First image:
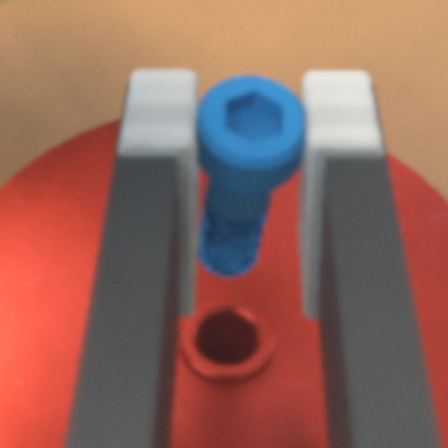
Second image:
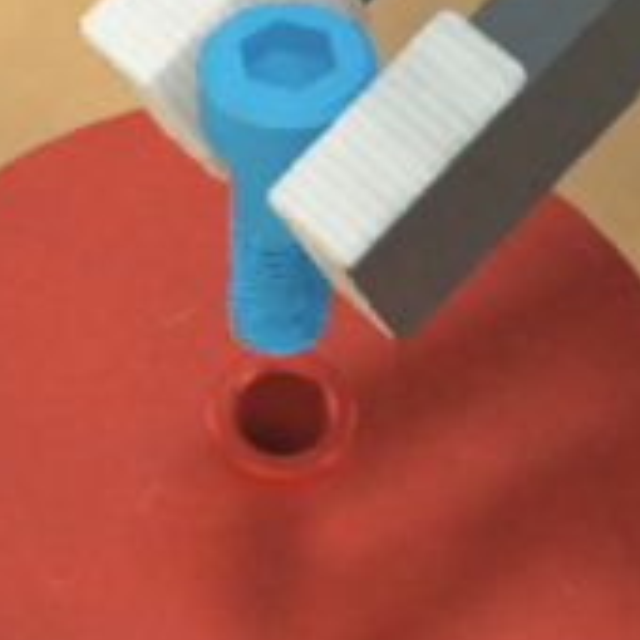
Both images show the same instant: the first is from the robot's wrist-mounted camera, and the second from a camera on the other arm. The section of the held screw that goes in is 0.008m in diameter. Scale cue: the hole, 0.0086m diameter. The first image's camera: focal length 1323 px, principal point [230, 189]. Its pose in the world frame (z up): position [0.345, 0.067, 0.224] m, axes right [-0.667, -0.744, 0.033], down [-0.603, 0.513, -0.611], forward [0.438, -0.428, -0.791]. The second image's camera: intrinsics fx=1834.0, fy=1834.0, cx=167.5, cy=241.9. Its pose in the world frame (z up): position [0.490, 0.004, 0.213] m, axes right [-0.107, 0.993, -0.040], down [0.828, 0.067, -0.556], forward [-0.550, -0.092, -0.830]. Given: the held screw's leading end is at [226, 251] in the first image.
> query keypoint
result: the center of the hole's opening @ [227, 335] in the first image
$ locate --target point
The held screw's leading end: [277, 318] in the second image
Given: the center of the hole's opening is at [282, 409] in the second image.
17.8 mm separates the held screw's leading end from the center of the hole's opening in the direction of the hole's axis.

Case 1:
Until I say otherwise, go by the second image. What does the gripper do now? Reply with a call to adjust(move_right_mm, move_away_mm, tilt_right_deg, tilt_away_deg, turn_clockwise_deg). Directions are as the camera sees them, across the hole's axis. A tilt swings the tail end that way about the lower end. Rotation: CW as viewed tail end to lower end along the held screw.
adjust(0.6, 1.4, -1, -6, 0)
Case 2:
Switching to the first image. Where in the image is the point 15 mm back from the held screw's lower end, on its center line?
[239, 187]
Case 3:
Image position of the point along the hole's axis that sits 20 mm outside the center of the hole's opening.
[232, 250]
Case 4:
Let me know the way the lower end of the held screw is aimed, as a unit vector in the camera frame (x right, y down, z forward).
[-0.10, 0.54, 0.84]
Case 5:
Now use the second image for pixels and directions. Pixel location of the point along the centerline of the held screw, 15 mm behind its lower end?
[282, 193]
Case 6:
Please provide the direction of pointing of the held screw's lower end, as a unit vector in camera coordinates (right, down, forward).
[0.02, 0.64, 0.76]
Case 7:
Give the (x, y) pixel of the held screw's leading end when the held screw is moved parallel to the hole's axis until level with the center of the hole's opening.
[275, 423]
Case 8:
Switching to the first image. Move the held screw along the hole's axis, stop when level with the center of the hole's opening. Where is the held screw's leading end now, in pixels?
[222, 326]
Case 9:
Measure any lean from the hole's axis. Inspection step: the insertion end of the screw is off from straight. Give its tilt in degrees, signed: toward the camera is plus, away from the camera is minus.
-5°
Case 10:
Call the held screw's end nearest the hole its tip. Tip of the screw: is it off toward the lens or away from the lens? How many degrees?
Away from the lens, 5°
